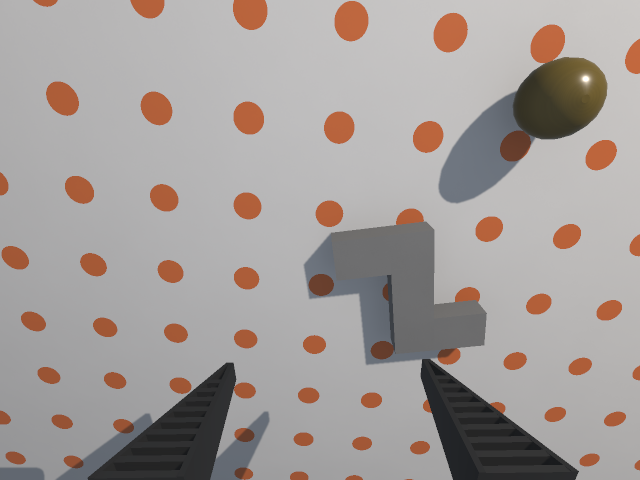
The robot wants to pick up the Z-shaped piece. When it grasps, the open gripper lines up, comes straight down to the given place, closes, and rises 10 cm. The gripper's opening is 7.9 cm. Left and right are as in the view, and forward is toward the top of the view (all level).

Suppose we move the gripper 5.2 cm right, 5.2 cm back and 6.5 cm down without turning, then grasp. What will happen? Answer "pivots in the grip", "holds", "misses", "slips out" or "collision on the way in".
misses

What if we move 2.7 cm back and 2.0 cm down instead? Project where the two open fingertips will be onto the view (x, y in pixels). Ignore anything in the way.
[250, 382] and [403, 379]
